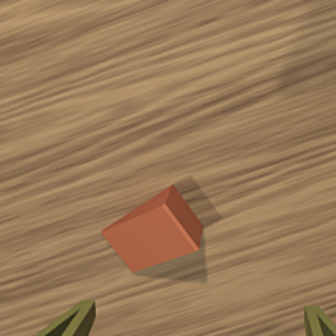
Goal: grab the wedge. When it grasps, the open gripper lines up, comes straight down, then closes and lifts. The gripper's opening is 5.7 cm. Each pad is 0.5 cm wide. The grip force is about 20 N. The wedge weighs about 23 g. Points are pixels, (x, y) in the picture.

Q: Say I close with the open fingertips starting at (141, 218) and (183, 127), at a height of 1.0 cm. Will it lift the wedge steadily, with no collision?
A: No
